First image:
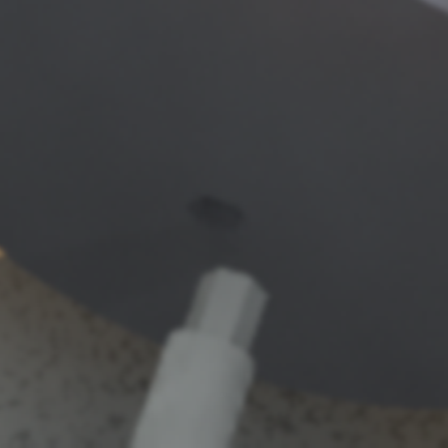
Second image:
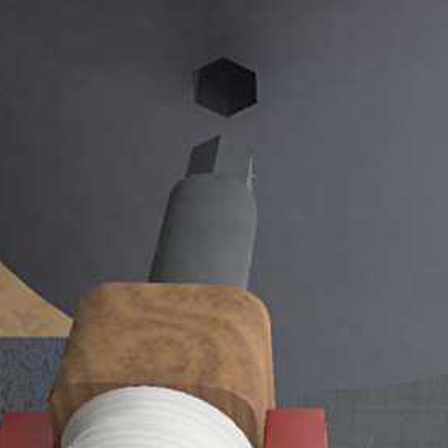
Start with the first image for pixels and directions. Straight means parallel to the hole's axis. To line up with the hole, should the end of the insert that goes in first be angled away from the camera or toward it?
away

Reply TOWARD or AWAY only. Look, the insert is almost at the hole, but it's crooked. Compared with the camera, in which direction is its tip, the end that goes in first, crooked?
TOWARD

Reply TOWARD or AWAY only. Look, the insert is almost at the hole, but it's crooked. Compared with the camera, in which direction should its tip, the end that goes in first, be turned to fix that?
AWAY

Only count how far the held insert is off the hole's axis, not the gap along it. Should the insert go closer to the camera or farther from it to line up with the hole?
Farther

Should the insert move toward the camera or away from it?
away

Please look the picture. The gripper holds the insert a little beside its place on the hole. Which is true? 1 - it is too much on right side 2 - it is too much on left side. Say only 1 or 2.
1
